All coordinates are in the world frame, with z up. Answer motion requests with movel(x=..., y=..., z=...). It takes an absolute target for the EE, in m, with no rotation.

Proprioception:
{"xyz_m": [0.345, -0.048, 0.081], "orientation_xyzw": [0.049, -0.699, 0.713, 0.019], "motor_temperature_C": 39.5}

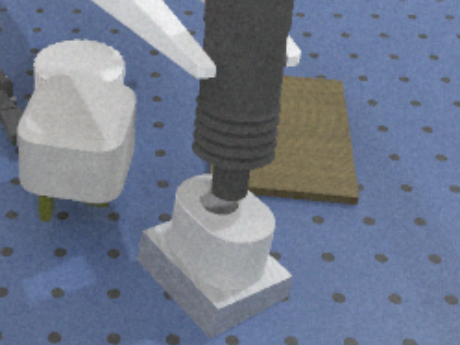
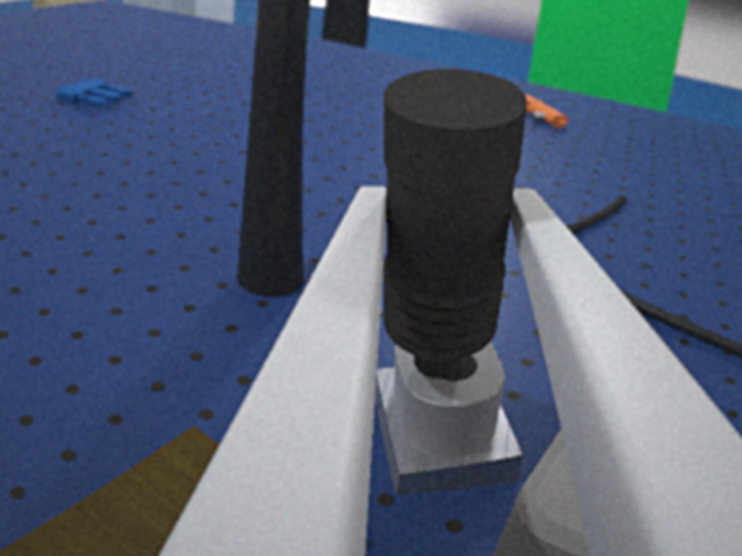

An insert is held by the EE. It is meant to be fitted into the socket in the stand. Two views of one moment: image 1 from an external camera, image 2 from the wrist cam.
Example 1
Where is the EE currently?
[0.345, -0.048, 0.081]
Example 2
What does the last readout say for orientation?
[0.049, -0.699, 0.713, 0.019]
